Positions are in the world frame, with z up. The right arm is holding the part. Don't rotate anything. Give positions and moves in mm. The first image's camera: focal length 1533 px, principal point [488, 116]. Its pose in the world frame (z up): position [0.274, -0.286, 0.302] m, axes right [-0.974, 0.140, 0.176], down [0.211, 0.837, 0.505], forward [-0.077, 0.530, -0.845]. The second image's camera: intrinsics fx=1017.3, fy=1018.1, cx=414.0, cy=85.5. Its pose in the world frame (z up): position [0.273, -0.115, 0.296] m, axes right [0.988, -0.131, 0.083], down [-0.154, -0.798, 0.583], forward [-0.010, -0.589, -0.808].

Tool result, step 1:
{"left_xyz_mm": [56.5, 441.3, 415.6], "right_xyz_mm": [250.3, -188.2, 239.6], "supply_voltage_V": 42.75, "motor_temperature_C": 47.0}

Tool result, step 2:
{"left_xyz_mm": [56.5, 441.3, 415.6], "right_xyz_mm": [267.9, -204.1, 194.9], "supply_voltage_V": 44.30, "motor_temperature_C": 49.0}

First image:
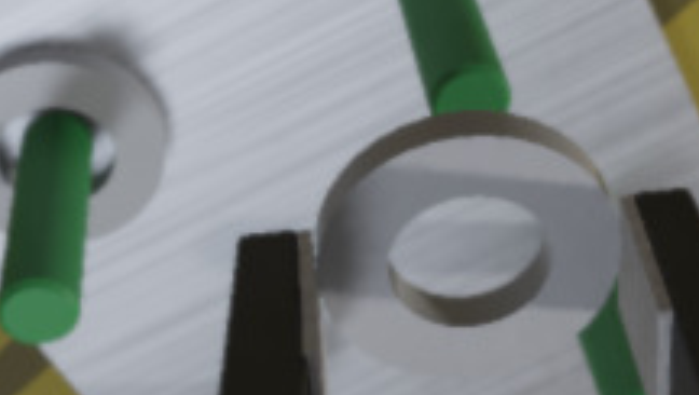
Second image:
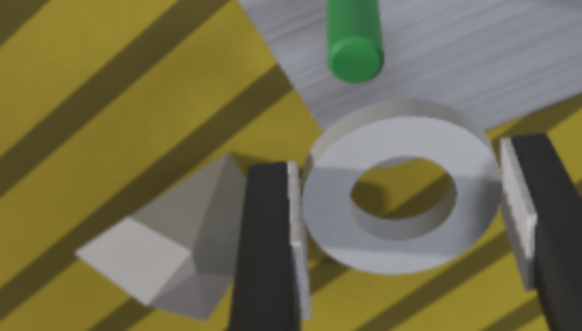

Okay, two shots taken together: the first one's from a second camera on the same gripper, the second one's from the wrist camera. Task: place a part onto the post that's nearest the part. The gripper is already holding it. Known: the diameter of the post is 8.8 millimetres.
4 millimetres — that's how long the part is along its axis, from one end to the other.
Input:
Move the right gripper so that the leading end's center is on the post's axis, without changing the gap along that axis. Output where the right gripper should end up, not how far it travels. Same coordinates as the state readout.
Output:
[263.3, -201.6, 194.9]
